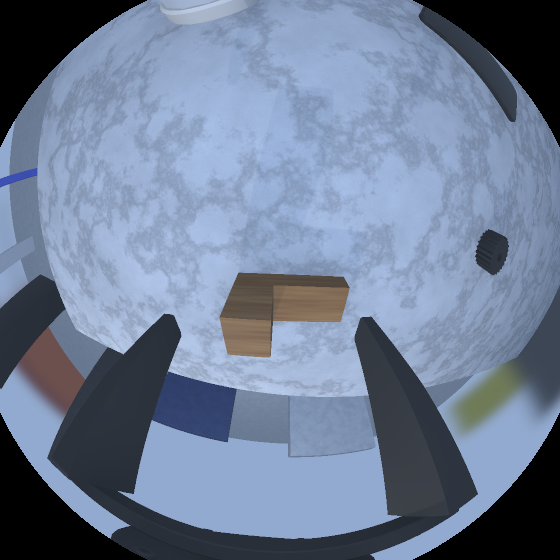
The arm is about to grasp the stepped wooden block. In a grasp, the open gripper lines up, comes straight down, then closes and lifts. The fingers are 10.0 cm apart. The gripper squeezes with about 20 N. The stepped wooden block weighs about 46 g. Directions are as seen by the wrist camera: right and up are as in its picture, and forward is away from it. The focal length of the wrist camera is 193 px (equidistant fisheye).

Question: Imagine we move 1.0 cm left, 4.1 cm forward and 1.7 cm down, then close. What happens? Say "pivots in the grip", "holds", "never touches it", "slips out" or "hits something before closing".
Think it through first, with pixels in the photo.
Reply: Open fingertips: (193, 333) and (322, 337)
Their height above the table: 3.1 cm
Way in: clear.
The fingers overlap it by 2.2 cm from their tips.
Width at the pads: 2.7 cm
Once gripped, the pads press on it head-on.
Weight: about 46 g
Center of mass: (275, 306), 2.2 cm horizontally from the middle of where it's gripped
The pads can hold that.
Answer: holds

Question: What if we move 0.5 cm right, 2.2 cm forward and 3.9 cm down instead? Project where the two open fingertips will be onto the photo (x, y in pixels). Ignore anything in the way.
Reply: (204, 371) and (346, 373)
